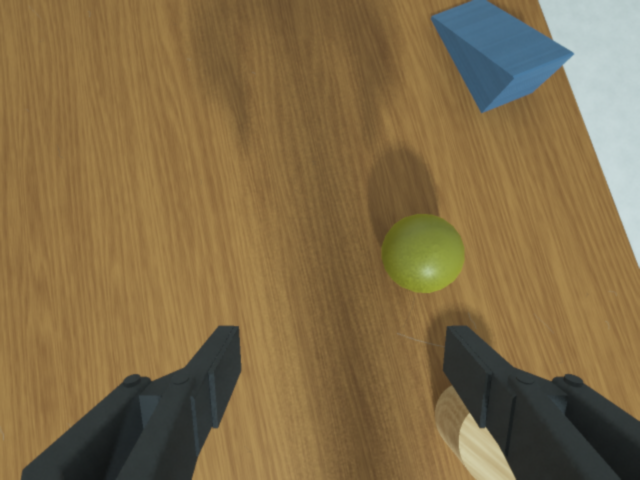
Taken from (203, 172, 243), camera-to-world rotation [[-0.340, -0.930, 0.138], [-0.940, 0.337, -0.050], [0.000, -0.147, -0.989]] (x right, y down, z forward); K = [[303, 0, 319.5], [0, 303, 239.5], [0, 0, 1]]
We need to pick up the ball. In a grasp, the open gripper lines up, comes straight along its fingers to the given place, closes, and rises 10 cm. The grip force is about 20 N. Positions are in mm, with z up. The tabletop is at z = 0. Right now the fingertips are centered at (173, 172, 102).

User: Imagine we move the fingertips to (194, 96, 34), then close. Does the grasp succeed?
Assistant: Yes.

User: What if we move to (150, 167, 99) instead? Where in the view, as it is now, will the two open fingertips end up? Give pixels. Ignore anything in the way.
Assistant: (268, 393) and (471, 393)

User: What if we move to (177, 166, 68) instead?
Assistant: (264, 323) and (425, 323)
